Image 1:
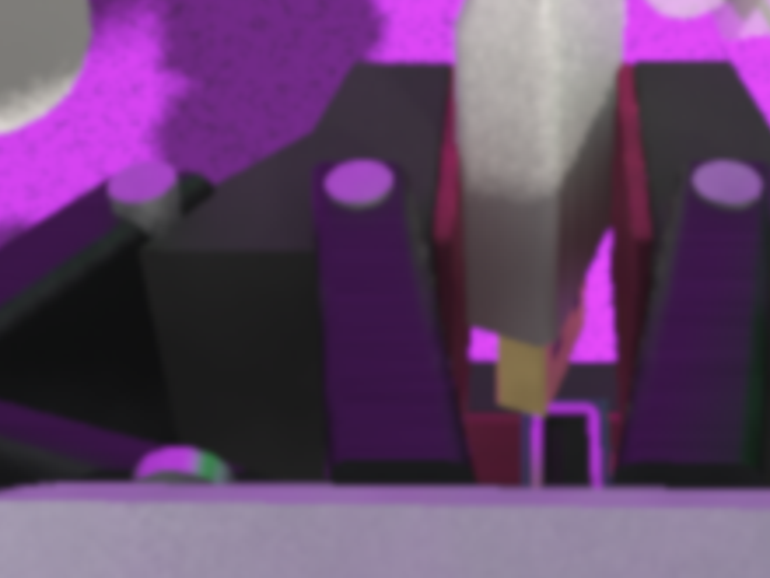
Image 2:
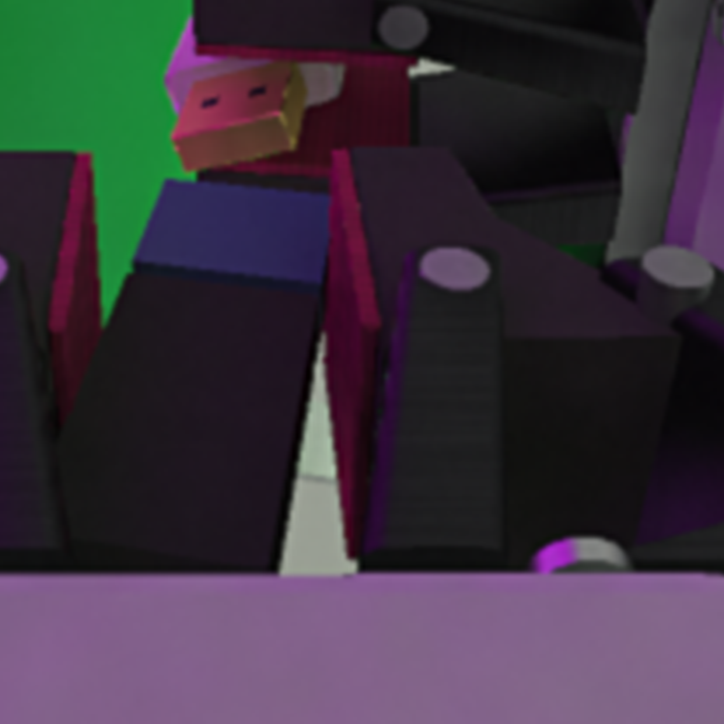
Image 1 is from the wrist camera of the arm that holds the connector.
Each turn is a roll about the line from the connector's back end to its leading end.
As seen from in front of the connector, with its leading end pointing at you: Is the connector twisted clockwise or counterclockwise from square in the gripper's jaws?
Counterclockwise

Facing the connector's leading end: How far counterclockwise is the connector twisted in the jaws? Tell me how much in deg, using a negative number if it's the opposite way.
20

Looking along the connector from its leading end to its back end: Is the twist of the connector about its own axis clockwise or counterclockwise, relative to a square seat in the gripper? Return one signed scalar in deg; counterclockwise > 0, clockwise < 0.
20
